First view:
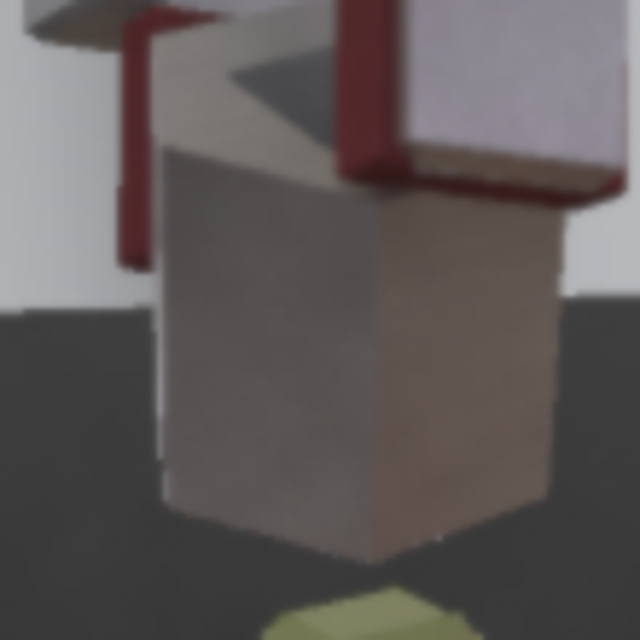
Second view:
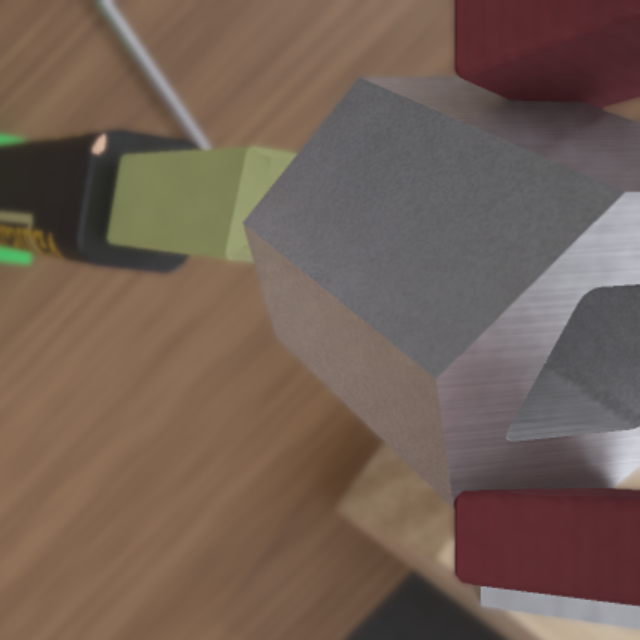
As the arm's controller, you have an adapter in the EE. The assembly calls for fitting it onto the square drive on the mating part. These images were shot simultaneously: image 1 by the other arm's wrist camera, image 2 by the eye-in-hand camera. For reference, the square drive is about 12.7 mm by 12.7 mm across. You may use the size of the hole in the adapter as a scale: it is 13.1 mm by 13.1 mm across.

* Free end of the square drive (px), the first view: [368, 614]
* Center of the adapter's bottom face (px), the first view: [350, 445]
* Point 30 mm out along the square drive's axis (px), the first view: [324, 216]
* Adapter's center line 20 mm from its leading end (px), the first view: [356, 204]
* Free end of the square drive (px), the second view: [293, 210]
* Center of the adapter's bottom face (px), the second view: [380, 215]
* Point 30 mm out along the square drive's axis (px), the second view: [538, 220]
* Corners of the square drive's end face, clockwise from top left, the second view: [265, 155], [341, 168], [319, 261], [244, 252]
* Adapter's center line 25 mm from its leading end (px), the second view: [576, 338]
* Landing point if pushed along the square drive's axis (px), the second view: [293, 211]
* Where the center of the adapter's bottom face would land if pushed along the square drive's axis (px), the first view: [369, 614]

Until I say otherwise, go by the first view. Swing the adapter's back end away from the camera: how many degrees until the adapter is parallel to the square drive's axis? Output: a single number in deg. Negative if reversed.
19

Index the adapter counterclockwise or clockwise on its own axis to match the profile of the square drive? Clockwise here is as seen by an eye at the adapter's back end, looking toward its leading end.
Clockwise

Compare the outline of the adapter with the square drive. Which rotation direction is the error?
Counterclockwise

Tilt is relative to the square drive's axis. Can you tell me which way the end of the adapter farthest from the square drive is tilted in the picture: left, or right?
Right

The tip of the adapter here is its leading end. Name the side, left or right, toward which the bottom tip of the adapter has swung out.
left

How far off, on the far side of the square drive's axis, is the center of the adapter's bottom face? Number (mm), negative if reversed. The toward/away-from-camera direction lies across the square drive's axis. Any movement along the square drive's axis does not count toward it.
-0.1

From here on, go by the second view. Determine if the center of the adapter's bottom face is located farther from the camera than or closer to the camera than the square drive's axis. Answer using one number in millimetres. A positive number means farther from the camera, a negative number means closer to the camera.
0.0

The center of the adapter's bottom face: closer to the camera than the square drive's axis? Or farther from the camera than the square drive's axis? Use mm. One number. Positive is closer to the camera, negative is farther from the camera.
0.0
